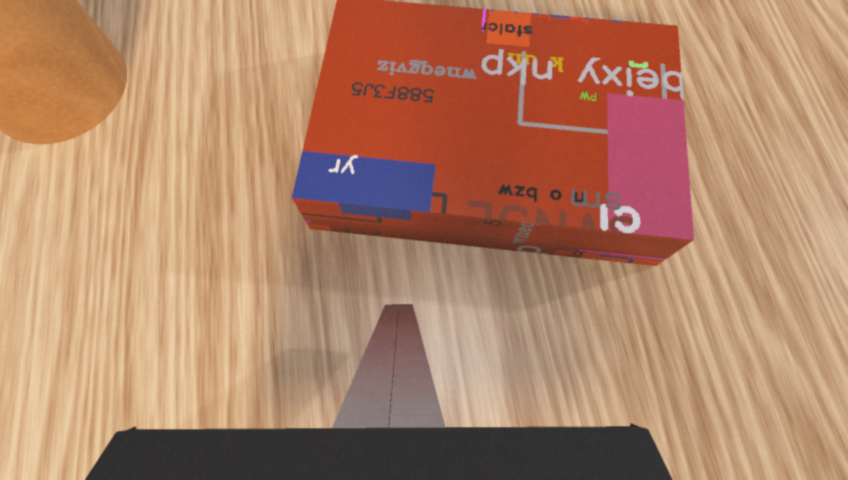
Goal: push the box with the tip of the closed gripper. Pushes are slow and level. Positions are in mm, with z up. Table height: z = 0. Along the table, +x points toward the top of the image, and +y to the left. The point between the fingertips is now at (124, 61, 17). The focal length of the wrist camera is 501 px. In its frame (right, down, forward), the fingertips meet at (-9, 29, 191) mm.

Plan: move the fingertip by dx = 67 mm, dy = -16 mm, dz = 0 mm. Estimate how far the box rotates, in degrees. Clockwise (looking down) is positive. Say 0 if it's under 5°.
10

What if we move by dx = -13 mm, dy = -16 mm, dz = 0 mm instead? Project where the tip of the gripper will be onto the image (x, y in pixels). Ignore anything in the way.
(442, 349)
